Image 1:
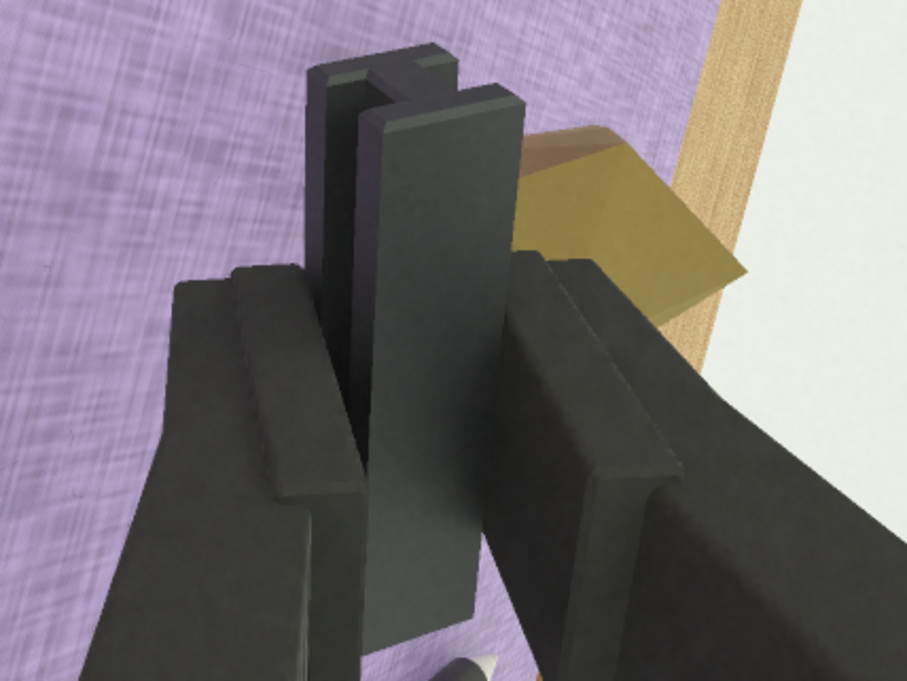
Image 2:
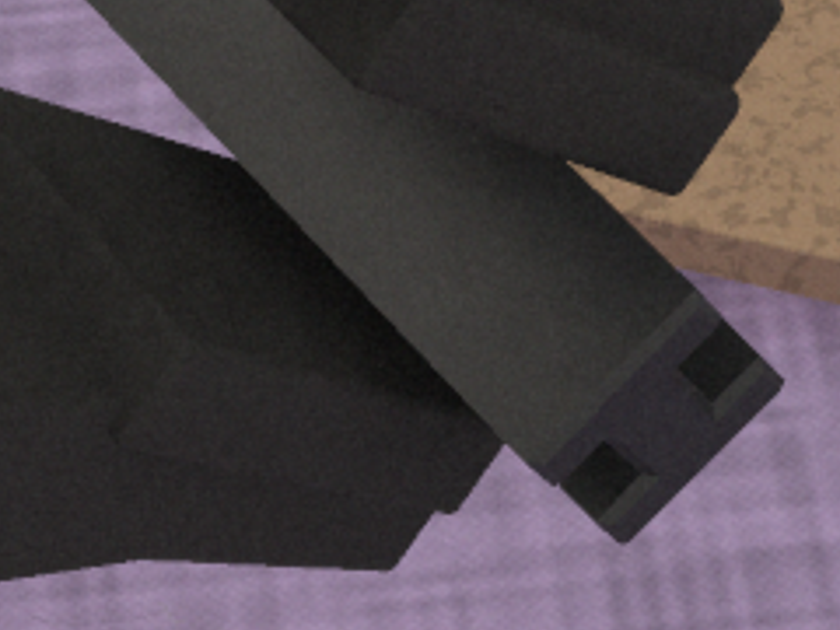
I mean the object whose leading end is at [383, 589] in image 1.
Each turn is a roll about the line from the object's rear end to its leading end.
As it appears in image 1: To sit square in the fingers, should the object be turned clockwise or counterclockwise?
clockwise
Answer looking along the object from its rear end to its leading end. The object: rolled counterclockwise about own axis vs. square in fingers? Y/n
yes
